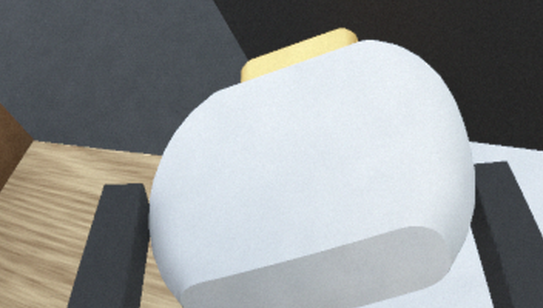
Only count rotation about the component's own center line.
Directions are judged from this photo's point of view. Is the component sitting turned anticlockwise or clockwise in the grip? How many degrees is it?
anticlockwise, 19 degrees
